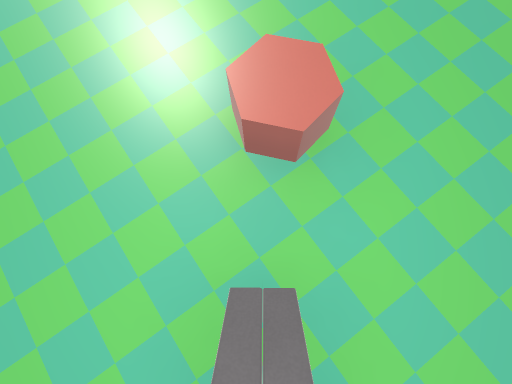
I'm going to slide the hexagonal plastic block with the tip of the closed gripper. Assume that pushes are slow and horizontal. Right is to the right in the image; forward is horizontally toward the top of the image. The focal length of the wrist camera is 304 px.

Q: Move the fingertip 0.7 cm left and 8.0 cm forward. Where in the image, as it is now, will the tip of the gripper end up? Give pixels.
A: [242, 91]

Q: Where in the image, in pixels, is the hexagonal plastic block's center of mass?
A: [281, 101]

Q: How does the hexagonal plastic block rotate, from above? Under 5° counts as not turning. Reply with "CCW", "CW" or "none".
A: CW

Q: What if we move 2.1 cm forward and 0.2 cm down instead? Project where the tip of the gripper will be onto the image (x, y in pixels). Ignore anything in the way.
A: [262, 243]

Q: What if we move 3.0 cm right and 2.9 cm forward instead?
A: [351, 219]
